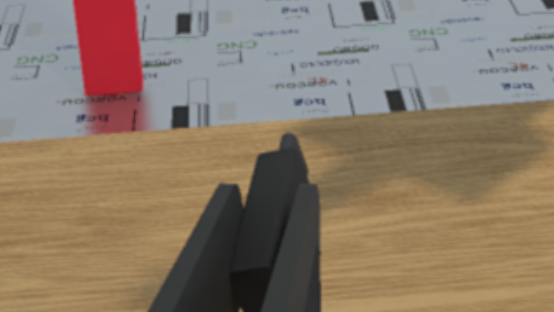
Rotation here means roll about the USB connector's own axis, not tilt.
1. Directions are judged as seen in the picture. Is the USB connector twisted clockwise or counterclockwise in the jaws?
Counterclockwise
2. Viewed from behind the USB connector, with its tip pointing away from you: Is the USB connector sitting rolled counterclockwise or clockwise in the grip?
Counterclockwise
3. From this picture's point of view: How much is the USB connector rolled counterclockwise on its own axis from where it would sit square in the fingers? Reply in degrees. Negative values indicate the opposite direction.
15
